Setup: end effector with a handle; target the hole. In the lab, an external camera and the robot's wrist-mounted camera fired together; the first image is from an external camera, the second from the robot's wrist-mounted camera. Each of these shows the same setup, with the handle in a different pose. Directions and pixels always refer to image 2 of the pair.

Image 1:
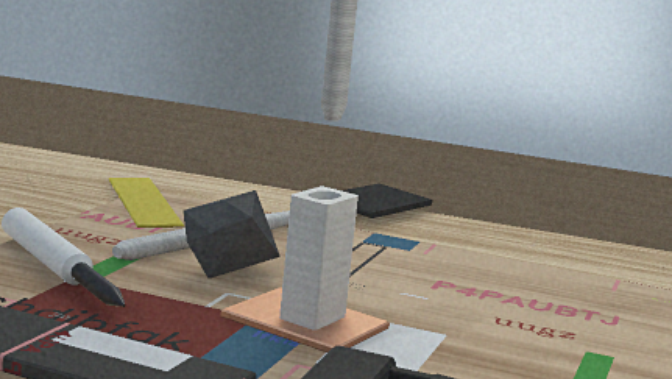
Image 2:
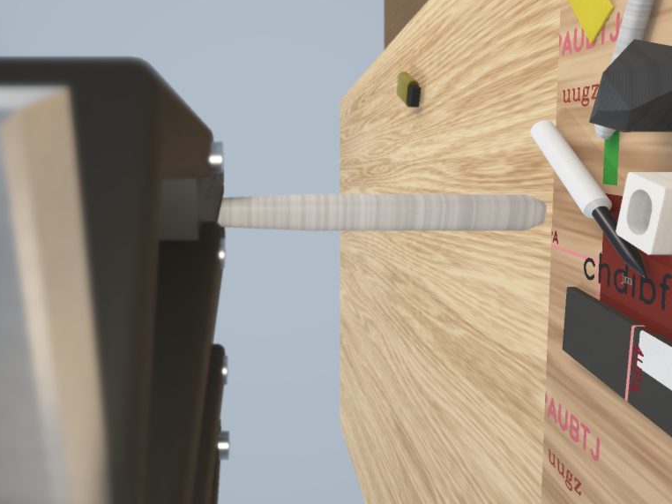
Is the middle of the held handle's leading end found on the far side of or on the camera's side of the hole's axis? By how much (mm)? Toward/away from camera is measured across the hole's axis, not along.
0.0 mm

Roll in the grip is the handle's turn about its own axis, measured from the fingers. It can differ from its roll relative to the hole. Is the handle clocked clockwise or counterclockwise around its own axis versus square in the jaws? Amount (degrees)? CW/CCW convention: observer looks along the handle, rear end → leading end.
0°

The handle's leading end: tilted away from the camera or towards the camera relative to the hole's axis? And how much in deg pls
0°
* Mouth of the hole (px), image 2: (639, 212)

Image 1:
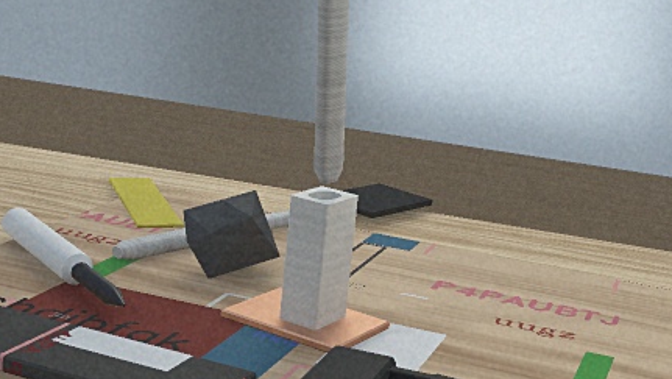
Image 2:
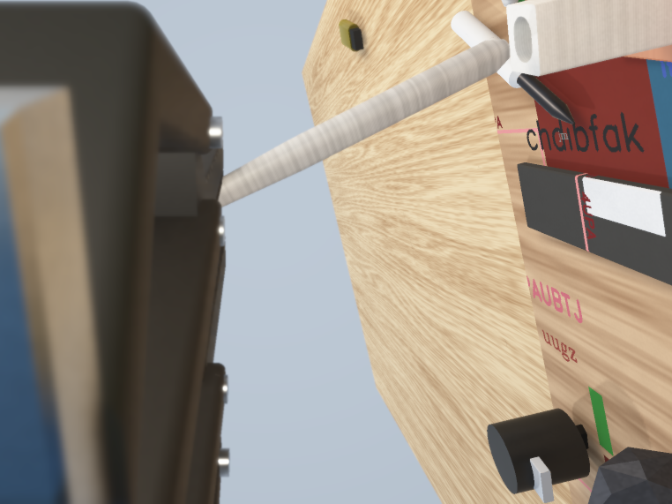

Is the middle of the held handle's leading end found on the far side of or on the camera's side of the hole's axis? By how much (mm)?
Camera's side, 1.1 mm

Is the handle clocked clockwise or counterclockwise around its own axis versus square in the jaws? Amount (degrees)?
Clockwise, 26°

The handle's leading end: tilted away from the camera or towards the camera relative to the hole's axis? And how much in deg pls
Away, 2°
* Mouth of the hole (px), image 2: (522, 39)

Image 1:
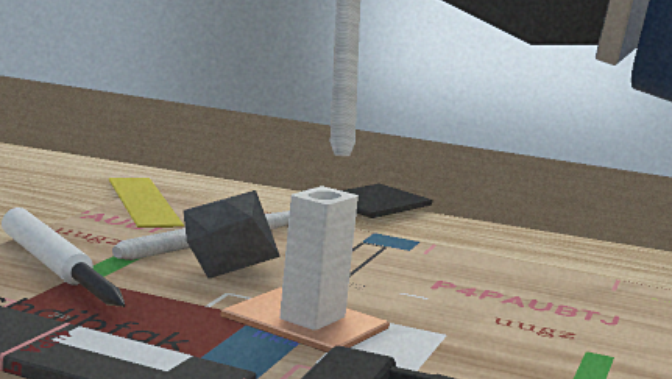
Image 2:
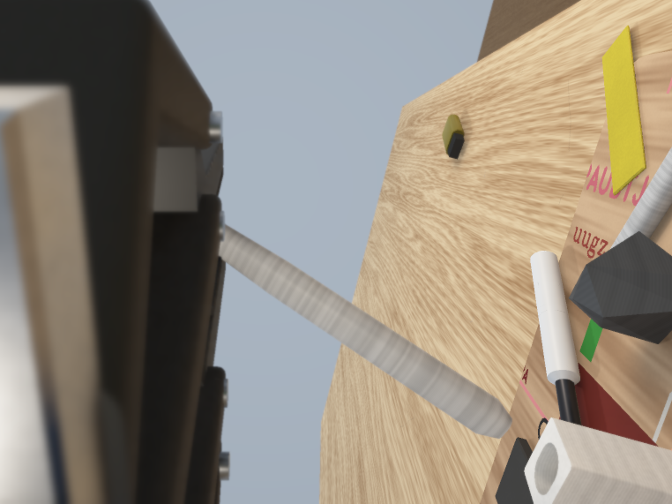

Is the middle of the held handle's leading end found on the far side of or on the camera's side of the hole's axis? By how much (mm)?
Camera's side, 4.5 mm

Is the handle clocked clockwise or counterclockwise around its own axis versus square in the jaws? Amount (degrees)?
Counterclockwise, 2°

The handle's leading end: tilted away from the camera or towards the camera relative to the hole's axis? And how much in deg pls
Towards, 1°
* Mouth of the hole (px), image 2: (546, 468)

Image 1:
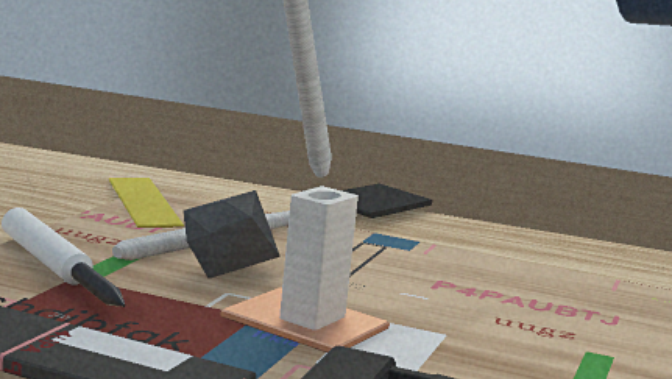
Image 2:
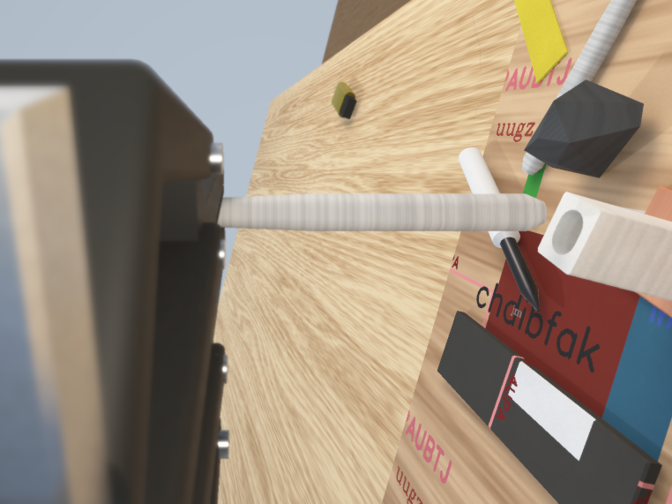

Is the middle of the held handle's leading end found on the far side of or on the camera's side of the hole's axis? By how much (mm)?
Far side, 2.6 mm

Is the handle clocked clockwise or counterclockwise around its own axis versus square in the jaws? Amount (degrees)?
Counterclockwise, 22°

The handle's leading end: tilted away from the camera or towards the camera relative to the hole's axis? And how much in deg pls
Towards, 8°
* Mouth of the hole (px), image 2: (567, 232)

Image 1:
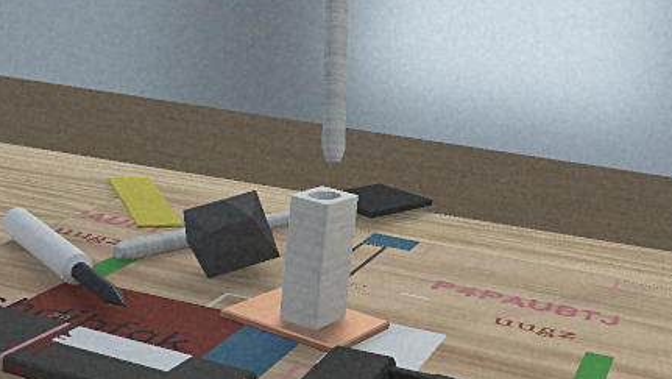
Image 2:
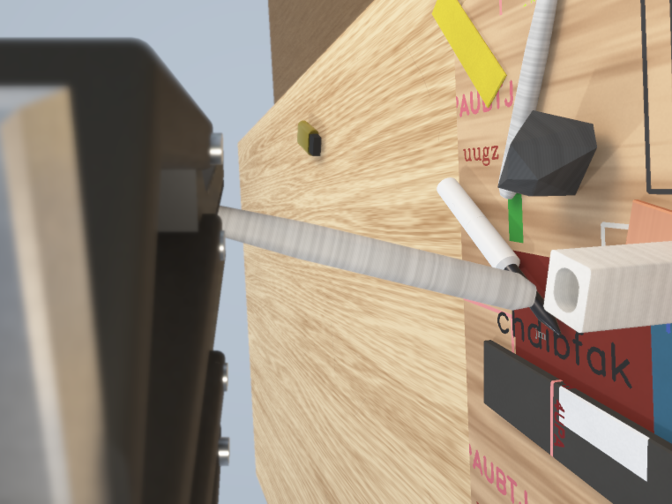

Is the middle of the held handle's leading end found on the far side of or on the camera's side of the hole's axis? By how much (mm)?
Camera's side, 1.5 mm

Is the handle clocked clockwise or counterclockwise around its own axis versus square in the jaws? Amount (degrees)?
Counterclockwise, 22°

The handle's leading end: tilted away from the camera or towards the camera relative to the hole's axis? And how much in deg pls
Towards, 7°
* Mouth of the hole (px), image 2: (565, 290)
